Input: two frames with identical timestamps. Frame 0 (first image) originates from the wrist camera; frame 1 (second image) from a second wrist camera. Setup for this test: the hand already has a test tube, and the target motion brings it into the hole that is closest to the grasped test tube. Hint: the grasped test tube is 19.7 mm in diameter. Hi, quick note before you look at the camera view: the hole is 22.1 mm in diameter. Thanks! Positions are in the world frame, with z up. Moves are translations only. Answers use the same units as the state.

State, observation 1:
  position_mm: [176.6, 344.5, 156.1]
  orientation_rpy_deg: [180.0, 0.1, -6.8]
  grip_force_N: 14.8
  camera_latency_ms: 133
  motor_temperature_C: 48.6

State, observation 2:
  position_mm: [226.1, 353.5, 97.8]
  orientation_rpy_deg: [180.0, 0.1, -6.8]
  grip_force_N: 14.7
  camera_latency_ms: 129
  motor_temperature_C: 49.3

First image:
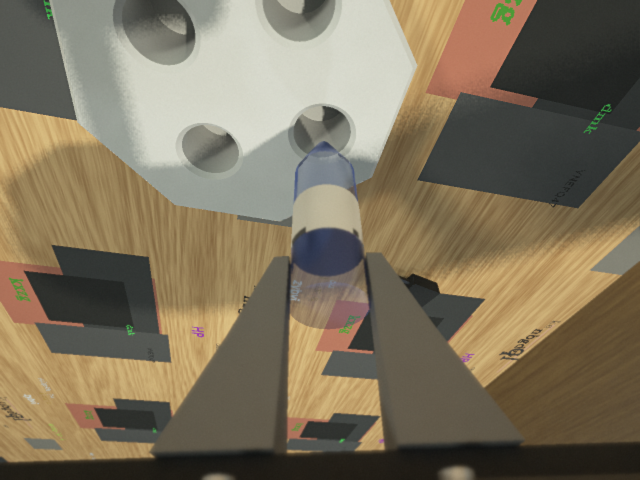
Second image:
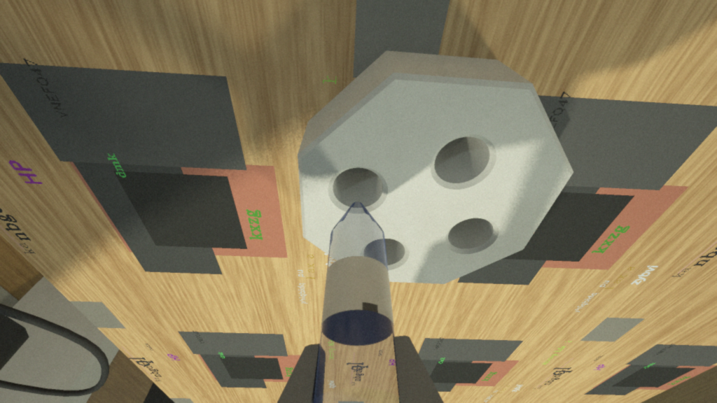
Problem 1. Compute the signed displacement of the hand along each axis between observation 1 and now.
[49.5, 9.0, -58.3]

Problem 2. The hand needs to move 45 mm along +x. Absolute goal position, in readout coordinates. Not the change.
[271.1, 353.5, 97.8]

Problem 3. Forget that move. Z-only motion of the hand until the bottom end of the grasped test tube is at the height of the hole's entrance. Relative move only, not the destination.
[0.0, 0.0, -8.9]
